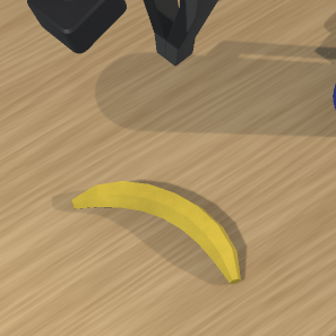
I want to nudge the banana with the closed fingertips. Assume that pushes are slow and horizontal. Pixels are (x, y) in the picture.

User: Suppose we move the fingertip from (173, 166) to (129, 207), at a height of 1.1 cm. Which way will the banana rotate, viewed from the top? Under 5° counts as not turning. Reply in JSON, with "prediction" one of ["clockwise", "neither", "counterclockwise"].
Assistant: {"prediction": "counterclockwise"}
